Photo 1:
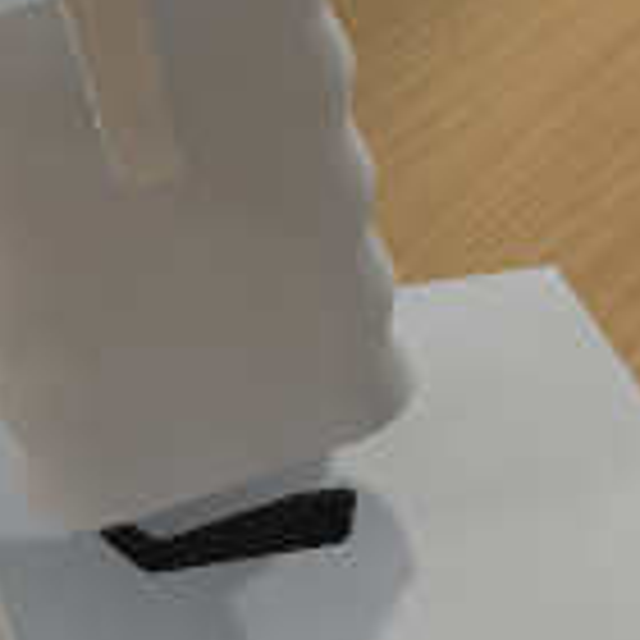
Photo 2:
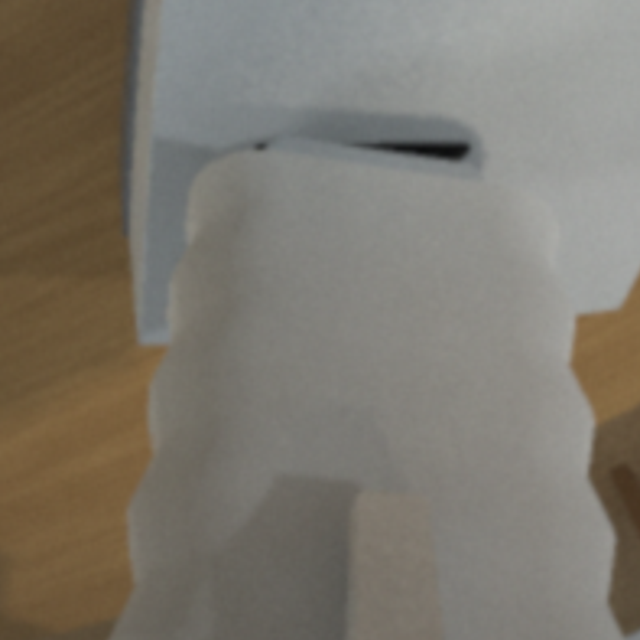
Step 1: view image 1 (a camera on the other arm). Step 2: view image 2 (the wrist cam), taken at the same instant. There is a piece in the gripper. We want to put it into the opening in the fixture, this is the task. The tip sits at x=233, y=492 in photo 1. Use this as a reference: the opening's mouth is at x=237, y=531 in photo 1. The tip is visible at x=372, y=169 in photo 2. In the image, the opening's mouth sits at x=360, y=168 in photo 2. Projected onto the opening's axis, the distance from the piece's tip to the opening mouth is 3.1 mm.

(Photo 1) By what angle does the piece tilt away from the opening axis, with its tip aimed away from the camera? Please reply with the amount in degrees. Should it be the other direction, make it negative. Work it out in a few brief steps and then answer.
If it were straight, the piece would be seen about 50° from end-on
It's seen about 46° from end-on
Its tail end leans 50 - 46 = 4° nearer to the camera, so its tip points further from the camera
Answer: 4
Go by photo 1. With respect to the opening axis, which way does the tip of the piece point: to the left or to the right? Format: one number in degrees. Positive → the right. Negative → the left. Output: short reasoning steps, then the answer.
Tip at x=233, y=492
30 mm back along its center line: x=173, y=279
If it were straight, that would be at x=244, y=259
The difference has a component of 69.3 px to the left
At about 10.16 px/mm, that's 69.3 / 10.16 = 6.8 mm
Its tail end leans asin(6.8 / 30) = 13° that way, so its tip points to the right
Answer: 13
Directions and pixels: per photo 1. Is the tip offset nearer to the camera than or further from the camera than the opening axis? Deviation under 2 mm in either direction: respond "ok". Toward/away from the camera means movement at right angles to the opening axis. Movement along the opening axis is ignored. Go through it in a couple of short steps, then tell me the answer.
Photo 1: tip at x=233, y=492, opening at x=237, y=531
Photo 2: tip at x=372, y=169, opening at x=360, y=168
Let g be the gap along the axis, d the offset away from photo 1's camera, and s the offset to the right in photo 1
s ≈ -0.6 mm
In photo 1 it looks 4.2 mm out along the axis: 0.75 g + 0.66 d = 4.2
In photo 2 it looks 0.5 mm out along the axis: 0.73 g - 0.52 d + 0.45 s = 0.5
Solving: g = 3.1 mm, d = 2.9 mm
Answer: Further
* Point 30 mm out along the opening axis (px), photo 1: x=248, y=301
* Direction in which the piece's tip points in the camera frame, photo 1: [0.22, 0.73, 0.64]
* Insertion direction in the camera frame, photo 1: [-0.01, 0.80, 0.60]
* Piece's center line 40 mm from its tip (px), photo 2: x=370, y=451
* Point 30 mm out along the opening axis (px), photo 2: x=424, y=359
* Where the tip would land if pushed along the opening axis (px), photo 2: x=366, y=152
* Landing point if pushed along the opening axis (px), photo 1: x=232, y=514
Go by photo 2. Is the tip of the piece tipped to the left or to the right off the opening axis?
Right
